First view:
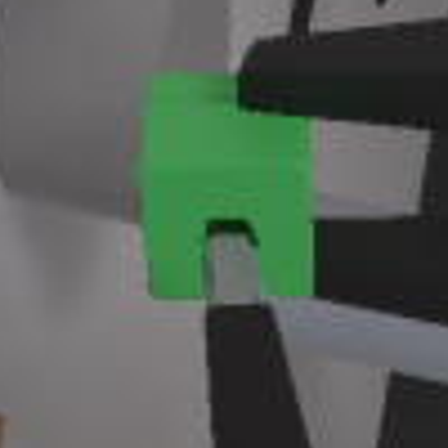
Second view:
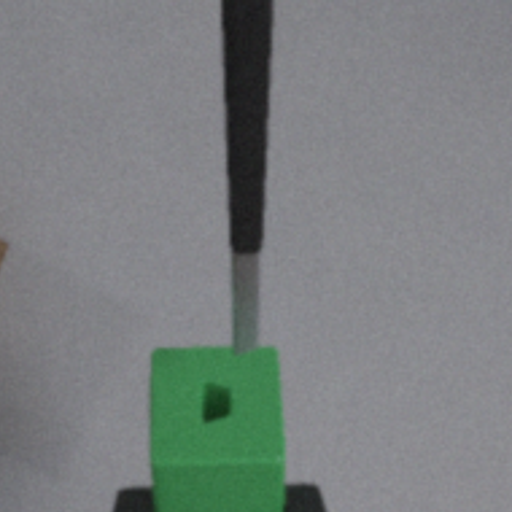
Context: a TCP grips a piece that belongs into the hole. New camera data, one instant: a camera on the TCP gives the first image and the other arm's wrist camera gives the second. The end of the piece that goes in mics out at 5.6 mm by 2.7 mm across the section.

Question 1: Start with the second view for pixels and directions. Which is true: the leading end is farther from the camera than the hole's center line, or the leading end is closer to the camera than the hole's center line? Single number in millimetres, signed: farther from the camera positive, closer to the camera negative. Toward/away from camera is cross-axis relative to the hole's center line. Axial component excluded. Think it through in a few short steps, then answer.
The second view: leading end at (245, 335), hole at (216, 400)
The first view: leading end at (227, 248), hole at (227, 234)
Let g be the gap along the axis, d the offset away from the second view's camera, and s the offset to the right in the second view
s ≈ 3.2 mm
In the second view it looks 6.4 mm out along the axis: 0.7 g + 0.72 d - 0.01 s = 6.4
In the first view it looks 0.0 mm across the axis (right is positive): -1.0 d - 0.07 s = 0.0
Solving: g = 9.4 mm, d = -0.2 mm
Answer: -0.2

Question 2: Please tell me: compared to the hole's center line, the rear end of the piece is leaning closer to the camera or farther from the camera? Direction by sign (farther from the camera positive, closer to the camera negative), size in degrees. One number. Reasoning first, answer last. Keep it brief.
If it were straight, the piece would be seen about 47° from end-on
It's seen about 42° from end-on
Its rear end leans 47 - 42 = 5° closer to the camera, so its leading end points farther from the camera
Answer: -5

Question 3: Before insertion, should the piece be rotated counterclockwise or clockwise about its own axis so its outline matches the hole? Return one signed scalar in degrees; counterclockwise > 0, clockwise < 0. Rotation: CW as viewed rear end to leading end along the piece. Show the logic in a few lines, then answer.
Across its leading end, its midline runs from (232, 336) to (258, 335)
Matched to the hole, that would run from (232, 336) to (258, 335)
So it's rolled about 0°
Answer: 0
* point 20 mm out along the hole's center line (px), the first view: (225, 331)
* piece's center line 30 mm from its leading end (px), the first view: (254, 410)
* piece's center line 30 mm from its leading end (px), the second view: (245, 63)
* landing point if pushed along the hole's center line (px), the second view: (245, 401)
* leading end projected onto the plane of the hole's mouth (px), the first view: (228, 204)

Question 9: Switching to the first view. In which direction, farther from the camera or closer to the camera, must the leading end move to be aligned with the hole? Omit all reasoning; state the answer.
farther

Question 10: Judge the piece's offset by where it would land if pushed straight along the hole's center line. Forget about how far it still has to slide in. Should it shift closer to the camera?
No
